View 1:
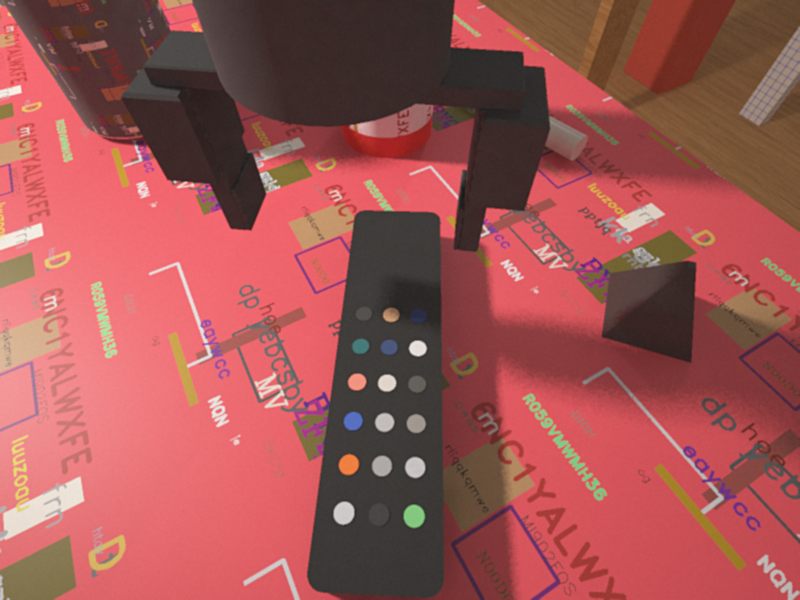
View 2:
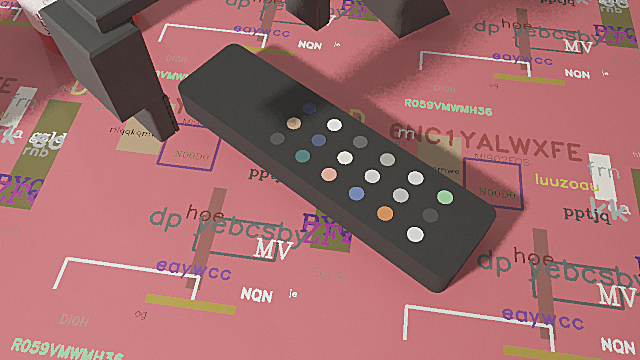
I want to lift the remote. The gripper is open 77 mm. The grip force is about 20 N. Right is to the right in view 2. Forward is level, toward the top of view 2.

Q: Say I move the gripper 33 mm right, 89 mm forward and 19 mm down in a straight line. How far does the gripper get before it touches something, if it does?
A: All the way
